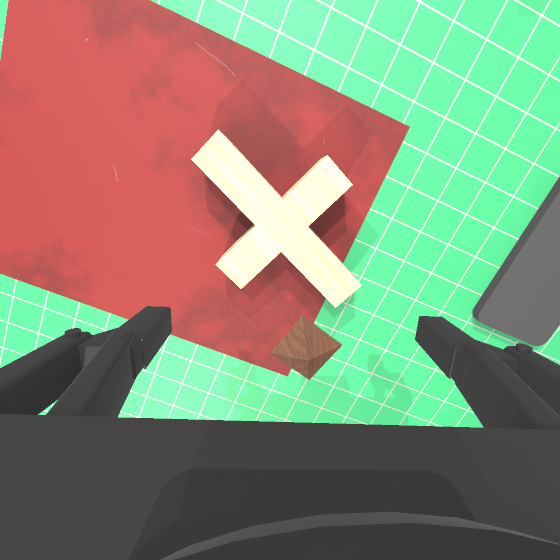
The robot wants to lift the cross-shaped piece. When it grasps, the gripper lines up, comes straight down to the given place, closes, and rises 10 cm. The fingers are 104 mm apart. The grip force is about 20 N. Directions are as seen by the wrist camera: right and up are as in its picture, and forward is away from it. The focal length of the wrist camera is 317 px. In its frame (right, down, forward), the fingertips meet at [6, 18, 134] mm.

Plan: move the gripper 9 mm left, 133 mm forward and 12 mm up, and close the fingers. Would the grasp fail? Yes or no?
Yes
